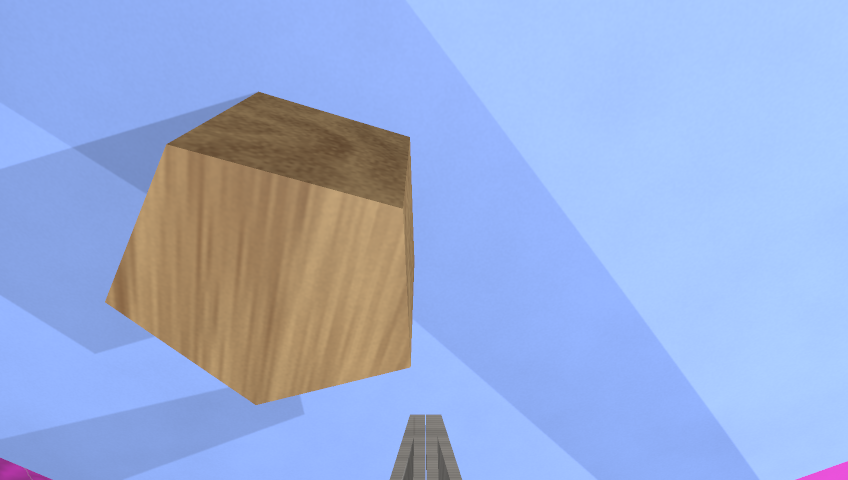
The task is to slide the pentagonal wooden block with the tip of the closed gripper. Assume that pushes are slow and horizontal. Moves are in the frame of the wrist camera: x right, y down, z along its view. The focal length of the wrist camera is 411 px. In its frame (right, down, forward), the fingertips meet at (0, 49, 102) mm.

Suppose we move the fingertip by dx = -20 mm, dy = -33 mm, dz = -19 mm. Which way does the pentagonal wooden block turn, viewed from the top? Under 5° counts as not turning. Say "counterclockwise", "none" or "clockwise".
none

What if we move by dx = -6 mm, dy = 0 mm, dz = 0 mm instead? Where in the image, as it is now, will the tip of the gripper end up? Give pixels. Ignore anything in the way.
(401, 434)

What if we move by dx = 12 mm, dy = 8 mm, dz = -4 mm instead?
(476, 478)

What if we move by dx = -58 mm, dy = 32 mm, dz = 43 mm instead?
(259, 470)

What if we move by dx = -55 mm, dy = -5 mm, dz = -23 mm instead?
(138, 466)
